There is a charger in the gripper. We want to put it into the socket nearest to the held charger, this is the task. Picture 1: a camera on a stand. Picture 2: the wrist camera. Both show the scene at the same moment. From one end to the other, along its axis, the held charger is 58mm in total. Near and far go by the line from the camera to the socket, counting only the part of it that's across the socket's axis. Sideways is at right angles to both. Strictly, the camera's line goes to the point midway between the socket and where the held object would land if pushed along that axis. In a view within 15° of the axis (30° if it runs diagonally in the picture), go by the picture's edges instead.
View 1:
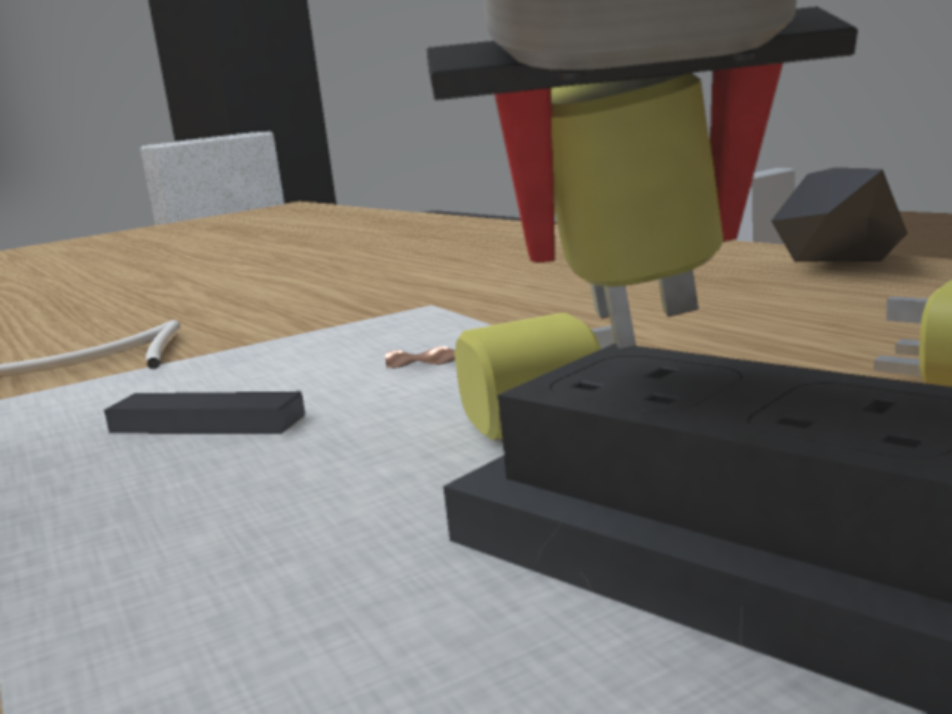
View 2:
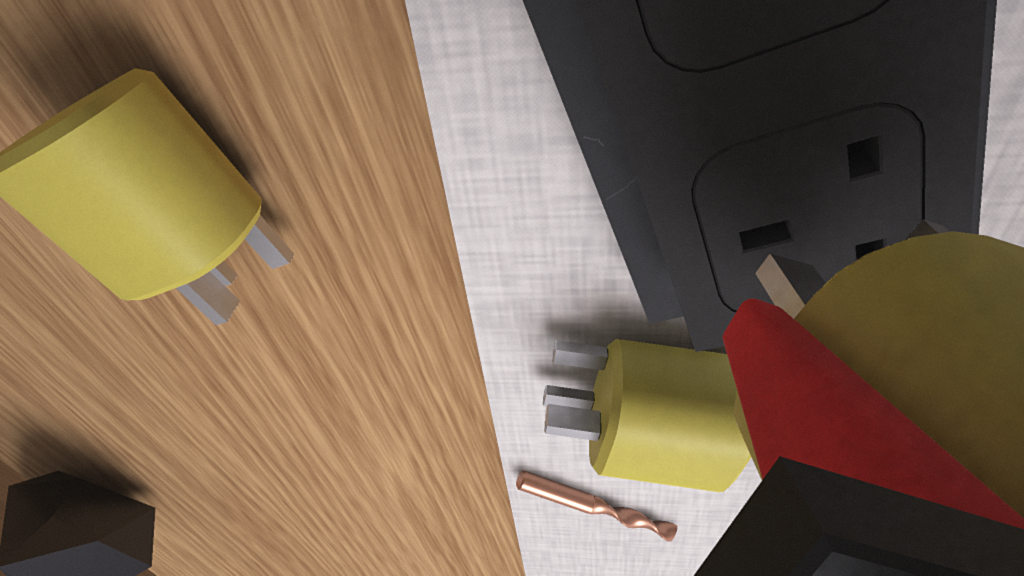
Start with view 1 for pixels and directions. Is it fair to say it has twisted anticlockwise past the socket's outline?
No
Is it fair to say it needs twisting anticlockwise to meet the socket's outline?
Yes
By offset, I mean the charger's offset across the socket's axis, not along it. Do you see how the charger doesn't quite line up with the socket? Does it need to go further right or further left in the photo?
It needs to go further left.
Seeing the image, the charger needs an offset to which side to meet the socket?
The left
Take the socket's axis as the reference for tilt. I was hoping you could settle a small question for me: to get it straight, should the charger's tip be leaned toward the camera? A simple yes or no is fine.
Yes
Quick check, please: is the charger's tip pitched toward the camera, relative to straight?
No
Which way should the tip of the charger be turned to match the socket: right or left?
Left
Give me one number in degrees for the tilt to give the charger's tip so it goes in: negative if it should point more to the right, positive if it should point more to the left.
+6.1°
